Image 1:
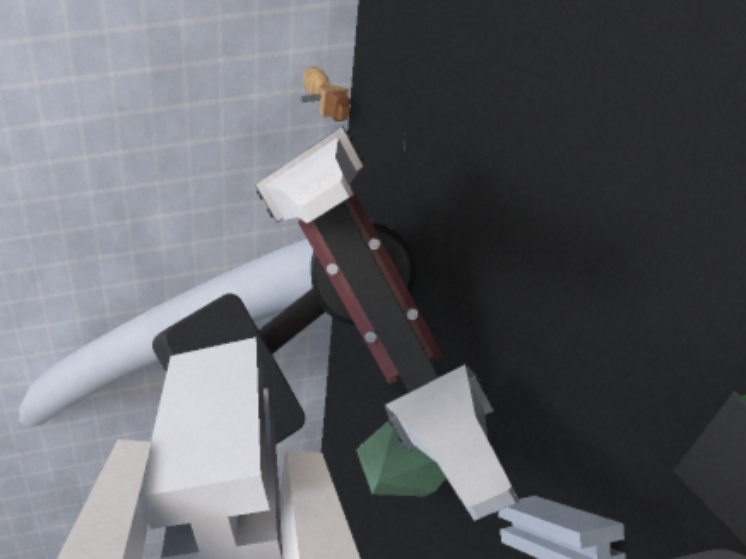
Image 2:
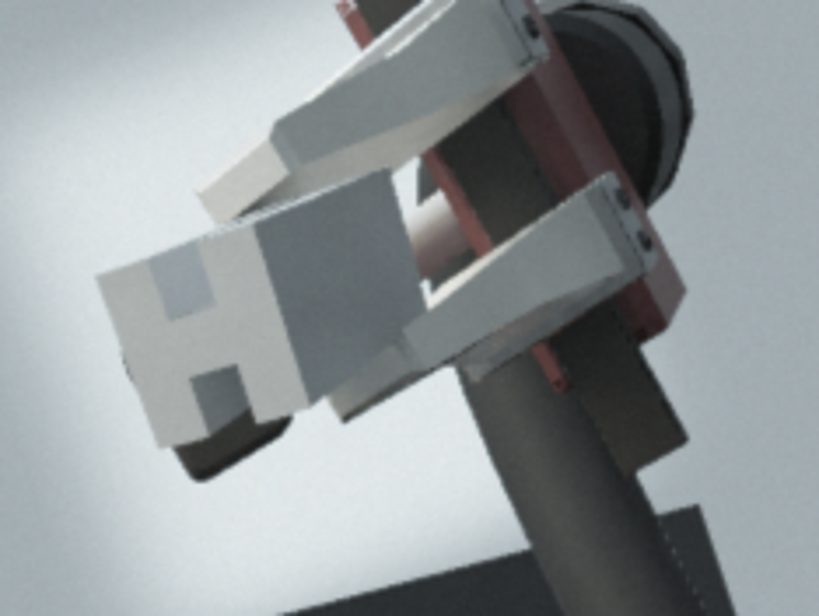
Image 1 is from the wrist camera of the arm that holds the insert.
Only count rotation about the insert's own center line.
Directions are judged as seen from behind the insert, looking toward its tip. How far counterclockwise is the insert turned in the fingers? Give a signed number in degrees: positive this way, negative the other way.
17
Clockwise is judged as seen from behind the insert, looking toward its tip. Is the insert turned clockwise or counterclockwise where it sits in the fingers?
Counterclockwise
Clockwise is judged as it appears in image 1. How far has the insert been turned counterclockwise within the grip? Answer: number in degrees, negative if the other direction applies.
17
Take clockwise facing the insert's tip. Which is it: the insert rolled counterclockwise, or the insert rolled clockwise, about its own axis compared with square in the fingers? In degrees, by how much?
Clockwise, 17°
